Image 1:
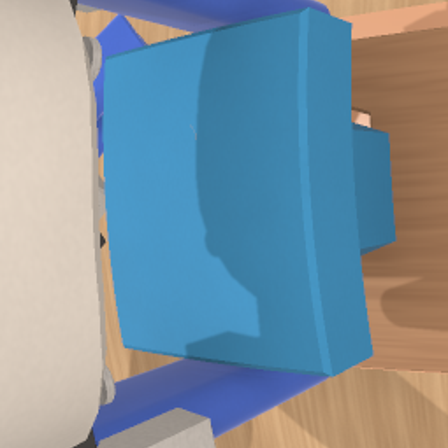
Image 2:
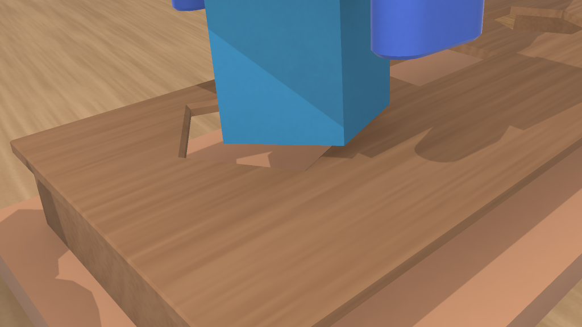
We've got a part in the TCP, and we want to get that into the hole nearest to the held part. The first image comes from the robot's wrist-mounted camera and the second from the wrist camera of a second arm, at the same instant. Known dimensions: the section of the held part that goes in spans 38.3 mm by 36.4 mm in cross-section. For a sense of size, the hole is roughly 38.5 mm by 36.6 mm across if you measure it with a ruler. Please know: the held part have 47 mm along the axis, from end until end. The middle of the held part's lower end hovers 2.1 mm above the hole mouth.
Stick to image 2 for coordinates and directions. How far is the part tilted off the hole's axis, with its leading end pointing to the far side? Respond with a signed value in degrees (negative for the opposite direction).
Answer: -4
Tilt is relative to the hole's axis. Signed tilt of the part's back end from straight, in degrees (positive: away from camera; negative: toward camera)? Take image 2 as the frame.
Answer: +4°
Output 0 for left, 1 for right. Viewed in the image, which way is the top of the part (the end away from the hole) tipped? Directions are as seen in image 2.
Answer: 0
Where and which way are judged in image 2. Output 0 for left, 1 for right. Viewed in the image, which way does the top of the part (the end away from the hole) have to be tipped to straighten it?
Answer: 1
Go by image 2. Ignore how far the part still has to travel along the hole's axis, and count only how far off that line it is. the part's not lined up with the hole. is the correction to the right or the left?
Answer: to the left
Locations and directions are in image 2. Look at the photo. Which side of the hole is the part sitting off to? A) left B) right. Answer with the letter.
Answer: B
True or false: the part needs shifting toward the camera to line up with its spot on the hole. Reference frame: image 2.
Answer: True
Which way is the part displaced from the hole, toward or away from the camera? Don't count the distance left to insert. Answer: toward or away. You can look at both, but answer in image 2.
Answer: away
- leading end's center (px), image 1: [333, 190]
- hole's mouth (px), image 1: [315, 171]
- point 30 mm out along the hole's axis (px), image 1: [233, 188]
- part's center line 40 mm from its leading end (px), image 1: [214, 197]
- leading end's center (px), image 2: [298, 113]
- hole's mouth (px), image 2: [263, 124]
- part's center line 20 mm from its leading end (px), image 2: [292, 20]
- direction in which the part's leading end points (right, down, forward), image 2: [0.07, 0.90, 0.44]
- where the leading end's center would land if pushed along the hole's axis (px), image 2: [298, 122]
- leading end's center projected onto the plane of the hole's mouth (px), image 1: [338, 189]
